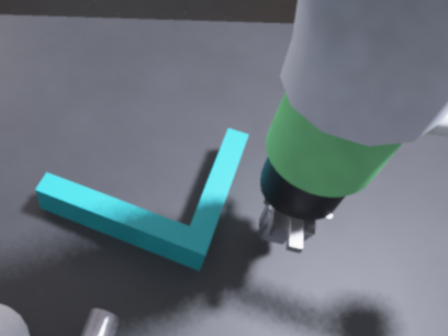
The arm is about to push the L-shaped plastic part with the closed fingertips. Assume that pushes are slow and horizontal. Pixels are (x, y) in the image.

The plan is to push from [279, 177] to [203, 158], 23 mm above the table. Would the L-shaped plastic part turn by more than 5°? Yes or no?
Yes
